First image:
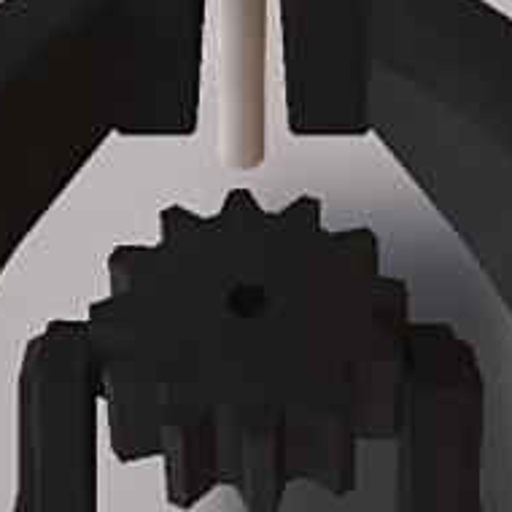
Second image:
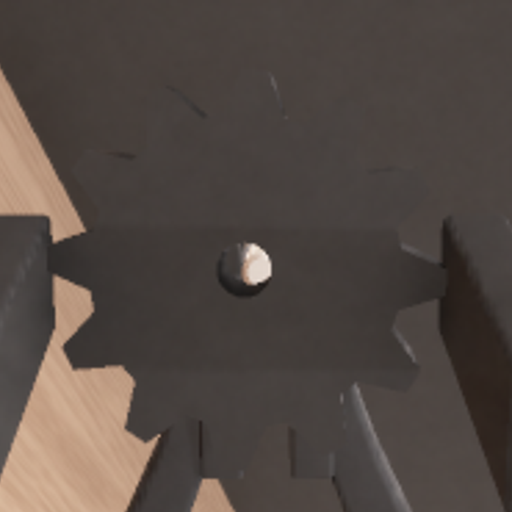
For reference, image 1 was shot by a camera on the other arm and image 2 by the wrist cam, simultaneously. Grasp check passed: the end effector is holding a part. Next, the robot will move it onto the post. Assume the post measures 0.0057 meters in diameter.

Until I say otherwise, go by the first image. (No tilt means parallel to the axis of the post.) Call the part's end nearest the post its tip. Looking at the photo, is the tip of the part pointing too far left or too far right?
It's pointing too far left.
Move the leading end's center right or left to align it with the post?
Left
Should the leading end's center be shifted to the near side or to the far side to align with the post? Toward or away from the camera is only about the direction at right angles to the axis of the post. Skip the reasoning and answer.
Near side
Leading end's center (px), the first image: x=248, y=300
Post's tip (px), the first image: x=242, y=158
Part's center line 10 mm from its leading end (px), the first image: x=250, y=353
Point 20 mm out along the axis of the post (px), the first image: x=242, y=276
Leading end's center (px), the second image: x=251, y=258
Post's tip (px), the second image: x=261, y=272
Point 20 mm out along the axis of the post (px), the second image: x=259, y=284
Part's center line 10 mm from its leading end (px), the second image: x=246, y=266
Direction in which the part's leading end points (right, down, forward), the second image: [0.07, 0.00, 1.00]
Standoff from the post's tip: 28.5 mm
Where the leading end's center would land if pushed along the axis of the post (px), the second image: x=255, y=245
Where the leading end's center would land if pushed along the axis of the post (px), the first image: x=249, y=137
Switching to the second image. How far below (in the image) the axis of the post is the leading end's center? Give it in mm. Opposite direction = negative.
-3.9
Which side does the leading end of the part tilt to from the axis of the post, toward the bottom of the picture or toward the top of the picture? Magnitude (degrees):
1° up
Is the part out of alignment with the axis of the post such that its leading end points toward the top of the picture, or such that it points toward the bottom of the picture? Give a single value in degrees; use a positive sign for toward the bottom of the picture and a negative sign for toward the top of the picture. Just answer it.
-1
